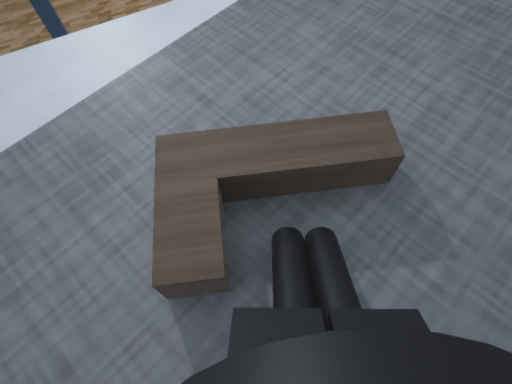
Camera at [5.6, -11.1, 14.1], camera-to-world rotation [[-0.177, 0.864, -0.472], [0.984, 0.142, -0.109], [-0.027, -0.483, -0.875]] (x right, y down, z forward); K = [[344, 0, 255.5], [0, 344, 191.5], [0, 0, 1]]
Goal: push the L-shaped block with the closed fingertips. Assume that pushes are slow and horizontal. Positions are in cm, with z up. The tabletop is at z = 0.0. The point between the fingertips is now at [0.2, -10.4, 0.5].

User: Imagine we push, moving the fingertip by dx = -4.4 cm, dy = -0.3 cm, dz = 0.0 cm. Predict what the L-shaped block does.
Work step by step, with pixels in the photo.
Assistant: The push goes from [303, 238] to [307, 152].
In the photo, it goes mostly up.
The center of mass is at [254, 180]. Projected to the push's height, it's at [255, 187].
The push's line passes right of the center of mass.
Pushing up, right of the center of mass, turns it counterclockwise.
Answer: It slides, and turns counterclockwise by about 25° (seen from above).
